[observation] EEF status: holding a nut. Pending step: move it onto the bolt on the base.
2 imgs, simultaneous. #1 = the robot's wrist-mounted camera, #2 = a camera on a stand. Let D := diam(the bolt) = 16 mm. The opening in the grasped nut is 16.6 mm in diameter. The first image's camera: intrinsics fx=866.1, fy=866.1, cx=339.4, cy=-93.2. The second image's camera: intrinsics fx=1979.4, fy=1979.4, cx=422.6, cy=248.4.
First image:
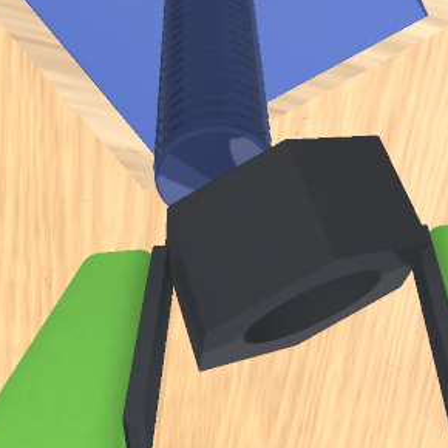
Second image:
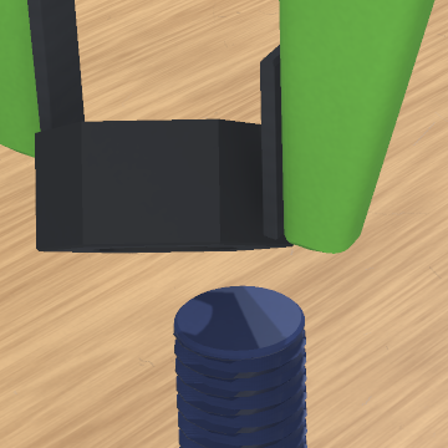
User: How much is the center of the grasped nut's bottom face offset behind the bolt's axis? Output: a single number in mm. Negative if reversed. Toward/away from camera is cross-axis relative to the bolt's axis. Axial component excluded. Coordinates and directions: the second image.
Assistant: 0

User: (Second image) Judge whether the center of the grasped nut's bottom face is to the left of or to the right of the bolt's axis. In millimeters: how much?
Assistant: 8 mm left

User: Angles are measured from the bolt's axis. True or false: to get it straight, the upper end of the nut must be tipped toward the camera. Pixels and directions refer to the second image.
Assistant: True
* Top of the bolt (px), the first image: [214, 177]
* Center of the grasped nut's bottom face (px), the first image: [270, 195]
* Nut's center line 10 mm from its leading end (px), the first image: [301, 276]
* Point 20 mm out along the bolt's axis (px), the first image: [218, 301]
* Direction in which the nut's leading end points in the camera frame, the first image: [-0.40, -0.73, 0.56]
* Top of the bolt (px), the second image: [239, 317]
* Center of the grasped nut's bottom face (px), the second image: [165, 249]
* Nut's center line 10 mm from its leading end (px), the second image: [164, 161]
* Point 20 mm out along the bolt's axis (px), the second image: [235, 165]
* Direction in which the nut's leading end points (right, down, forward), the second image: [0.02, 1.00, -0.03]
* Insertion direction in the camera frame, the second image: [-0.02, 0.87, 0.49]
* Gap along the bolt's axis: 10 mm
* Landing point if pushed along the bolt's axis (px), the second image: [169, 320]
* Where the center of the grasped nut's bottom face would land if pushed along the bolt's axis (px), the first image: [264, 142]
